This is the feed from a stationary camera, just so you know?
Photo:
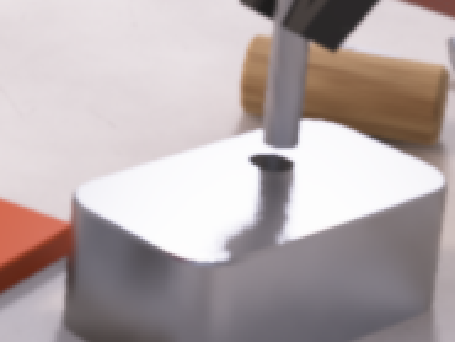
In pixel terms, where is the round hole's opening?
(271,162)
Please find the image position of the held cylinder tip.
(280,143)
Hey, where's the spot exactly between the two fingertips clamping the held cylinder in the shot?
(285,27)
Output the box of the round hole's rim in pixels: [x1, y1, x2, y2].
[248, 152, 294, 171]
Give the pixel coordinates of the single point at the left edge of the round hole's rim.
(248,159)
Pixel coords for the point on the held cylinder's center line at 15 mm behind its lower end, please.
(287,75)
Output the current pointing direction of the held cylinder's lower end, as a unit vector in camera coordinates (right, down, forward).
[-0.05, 0.96, 0.29]
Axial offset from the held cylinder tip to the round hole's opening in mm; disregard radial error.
4 mm
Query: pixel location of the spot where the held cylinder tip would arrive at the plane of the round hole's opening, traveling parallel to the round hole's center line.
(278,160)
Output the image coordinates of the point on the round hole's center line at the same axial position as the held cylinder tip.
(273,144)
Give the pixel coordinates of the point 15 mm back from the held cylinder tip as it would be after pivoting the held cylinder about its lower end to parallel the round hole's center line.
(287,75)
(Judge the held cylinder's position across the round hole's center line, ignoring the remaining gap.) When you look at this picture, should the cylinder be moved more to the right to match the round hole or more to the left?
left
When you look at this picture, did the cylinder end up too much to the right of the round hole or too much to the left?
right
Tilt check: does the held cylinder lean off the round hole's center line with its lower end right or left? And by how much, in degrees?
0 degrees
